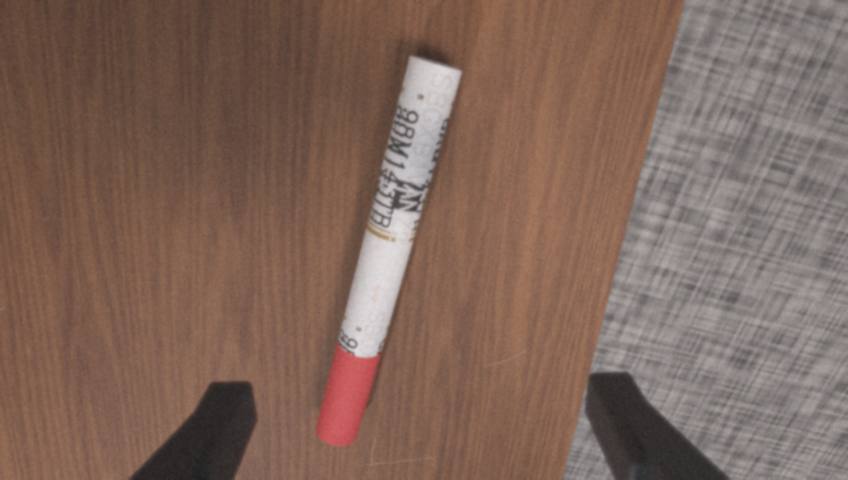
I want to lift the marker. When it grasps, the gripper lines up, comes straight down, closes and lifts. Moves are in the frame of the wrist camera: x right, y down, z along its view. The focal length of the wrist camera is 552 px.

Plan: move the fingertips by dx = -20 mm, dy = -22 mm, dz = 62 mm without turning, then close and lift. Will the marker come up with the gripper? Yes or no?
No
